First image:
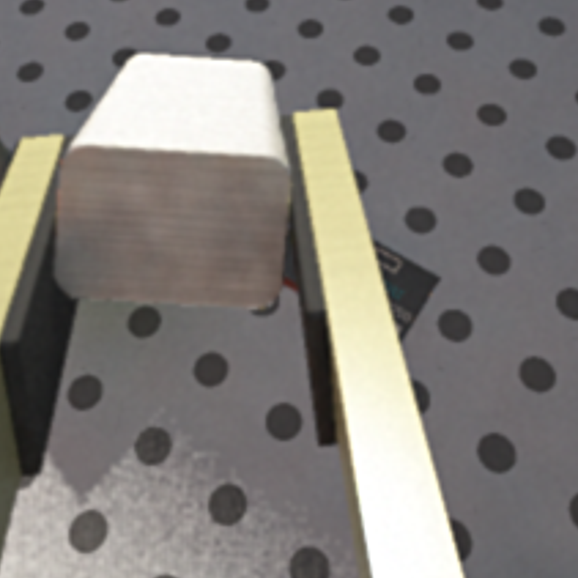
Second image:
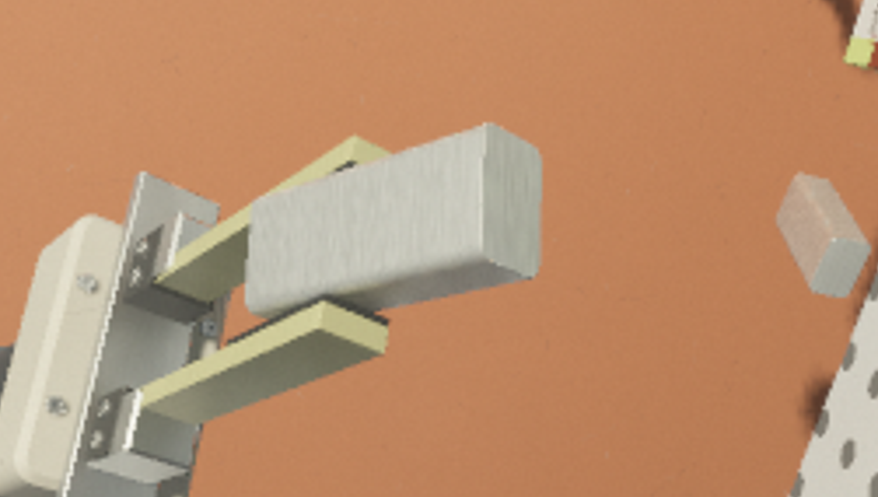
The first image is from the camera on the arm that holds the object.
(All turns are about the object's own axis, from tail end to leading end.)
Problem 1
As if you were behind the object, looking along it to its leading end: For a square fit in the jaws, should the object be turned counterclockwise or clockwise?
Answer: counterclockwise
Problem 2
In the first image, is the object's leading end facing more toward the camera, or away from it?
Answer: away
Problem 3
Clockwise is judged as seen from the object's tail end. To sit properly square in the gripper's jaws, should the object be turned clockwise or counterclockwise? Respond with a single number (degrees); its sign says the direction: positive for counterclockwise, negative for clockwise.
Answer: 9.3
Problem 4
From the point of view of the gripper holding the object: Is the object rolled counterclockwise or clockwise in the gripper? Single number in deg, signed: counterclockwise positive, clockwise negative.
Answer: -9.3
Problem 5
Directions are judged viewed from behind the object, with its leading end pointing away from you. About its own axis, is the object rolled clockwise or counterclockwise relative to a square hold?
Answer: clockwise
